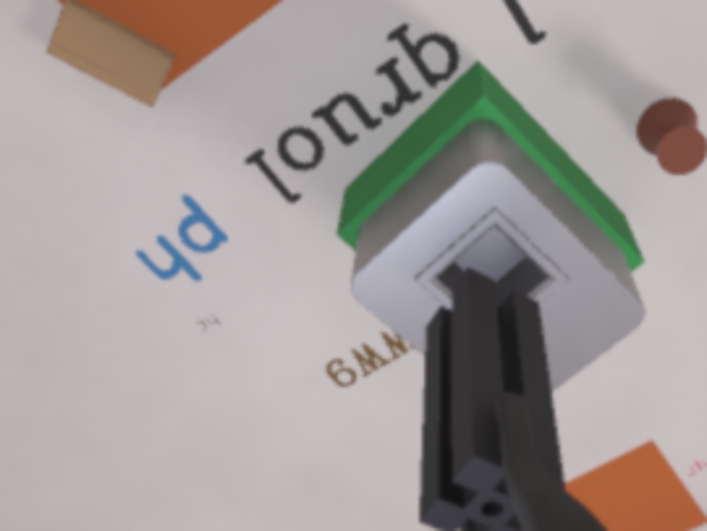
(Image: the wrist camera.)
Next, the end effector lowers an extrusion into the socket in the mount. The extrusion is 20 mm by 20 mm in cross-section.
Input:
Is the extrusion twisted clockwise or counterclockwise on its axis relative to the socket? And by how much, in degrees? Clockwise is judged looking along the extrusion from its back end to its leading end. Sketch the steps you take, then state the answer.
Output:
Across its leading end, its midline runs from (446, 297) to (516, 331)
Matched to the socket, that would run from (453, 289) to (509, 338)
So it's rolled about 16° counterclockwise
Final answer: counterclockwise, 16°
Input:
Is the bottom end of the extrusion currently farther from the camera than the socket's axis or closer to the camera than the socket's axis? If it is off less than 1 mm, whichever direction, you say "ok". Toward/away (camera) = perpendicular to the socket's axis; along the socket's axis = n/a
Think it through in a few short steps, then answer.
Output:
Leading end at (482, 314), socket at (492, 280)
Gap along the axis ≈ 12.4 mm
Pushed straight in, it lands at (479, 288)
Its miss has a component of 7.3 px farther from the camera
Scale that way ≈ 3.43 px/mm
Offset = 7.3 / 3.43 = 2.1 mm
Final answer: farther
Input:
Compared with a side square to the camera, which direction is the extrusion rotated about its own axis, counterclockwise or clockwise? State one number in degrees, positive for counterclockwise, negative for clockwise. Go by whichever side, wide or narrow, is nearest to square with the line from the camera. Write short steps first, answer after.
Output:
Across its leading end, its midline runs from (446, 297) to (516, 331)
Square to the camera, that would run from (440, 316) to (523, 312)
So it's rolled about 34° clockwise
Final answer: -34
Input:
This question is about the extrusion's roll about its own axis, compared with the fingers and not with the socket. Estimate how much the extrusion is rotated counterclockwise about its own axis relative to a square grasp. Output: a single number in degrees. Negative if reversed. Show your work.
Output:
Across its leading end, its midline runs from (446, 297) to (516, 331)
Square in the fingers, that would run from (442, 305) to (521, 323)
So it's rolled about 15° clockwise
Final answer: -15
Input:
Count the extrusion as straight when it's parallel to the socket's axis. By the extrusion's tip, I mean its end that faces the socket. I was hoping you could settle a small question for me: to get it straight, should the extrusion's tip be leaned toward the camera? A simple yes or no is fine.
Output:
No
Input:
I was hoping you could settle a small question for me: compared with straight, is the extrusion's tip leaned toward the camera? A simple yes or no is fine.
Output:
Yes
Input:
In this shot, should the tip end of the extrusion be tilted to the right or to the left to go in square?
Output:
It should be tilted to the left.
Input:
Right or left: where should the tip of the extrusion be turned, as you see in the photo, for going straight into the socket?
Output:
left
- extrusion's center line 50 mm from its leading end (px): (489, 460)
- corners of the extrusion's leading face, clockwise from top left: (467, 266), (539, 302), (495, 359), (425, 326)
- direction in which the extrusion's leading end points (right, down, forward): [-0.02, -0.60, 0.80]
